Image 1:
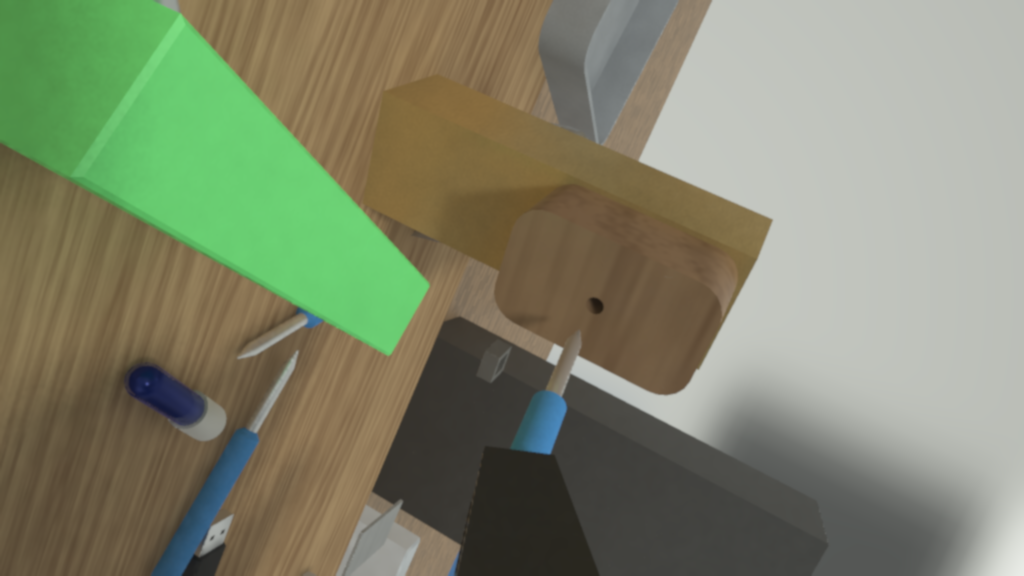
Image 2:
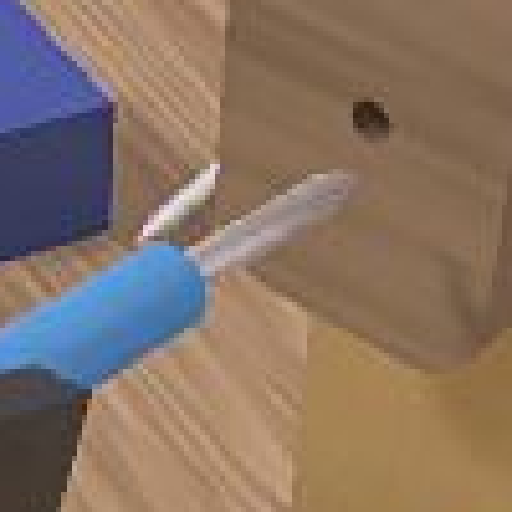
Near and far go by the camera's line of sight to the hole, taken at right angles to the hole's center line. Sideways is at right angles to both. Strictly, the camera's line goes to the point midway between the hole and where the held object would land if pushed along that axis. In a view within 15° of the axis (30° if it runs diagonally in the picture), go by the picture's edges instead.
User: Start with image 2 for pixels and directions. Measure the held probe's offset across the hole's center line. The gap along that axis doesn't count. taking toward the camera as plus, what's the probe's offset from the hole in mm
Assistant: +2 mm
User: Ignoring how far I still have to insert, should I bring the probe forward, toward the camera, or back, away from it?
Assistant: I should bring it back.
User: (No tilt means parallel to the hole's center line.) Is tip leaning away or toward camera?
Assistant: away
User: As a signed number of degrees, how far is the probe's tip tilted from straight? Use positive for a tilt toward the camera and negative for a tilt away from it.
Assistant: -9°
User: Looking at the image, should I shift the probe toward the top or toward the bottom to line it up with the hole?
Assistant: Shift it toward the top of the image.
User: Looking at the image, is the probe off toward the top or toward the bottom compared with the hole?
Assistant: It's off toward the bottom of the image.
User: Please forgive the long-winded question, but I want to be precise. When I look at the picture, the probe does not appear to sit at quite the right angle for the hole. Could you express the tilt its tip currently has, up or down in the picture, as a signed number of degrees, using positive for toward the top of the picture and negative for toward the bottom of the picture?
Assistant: -3°
